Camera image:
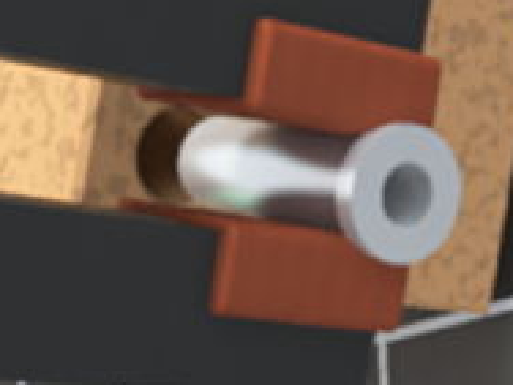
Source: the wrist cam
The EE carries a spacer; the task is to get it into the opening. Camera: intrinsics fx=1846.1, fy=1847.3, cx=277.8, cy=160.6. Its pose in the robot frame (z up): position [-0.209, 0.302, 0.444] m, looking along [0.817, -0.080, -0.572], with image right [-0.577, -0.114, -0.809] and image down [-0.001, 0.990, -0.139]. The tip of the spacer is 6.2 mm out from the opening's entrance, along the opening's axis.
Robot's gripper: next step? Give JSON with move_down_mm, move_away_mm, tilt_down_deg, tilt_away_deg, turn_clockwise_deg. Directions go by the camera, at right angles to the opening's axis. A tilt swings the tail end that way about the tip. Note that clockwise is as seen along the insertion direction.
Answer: {"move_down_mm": 0.0, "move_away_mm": 0.0, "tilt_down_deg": 0, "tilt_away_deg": 0, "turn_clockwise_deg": 0}
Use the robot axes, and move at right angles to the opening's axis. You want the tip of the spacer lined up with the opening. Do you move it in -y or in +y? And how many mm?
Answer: 0 mm
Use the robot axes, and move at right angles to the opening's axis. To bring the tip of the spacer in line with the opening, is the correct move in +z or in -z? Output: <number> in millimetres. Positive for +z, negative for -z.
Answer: 0
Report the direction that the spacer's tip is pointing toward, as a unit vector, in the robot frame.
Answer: [1.00, -0.09, 0.01]
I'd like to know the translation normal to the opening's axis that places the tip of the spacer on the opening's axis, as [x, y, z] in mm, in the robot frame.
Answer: [0.0, 0.0, 0.0]
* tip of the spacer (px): x=217, y=162
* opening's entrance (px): x=182, y=156
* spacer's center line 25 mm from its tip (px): x=384, y=190
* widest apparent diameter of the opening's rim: 98 px
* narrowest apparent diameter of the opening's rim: 83 px
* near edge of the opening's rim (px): x=140, y=149
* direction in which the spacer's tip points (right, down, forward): [-0.57, -0.09, 0.82]
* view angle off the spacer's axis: 33 degrees
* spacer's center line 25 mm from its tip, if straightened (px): x=383, y=190
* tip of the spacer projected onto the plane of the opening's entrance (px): x=182, y=156
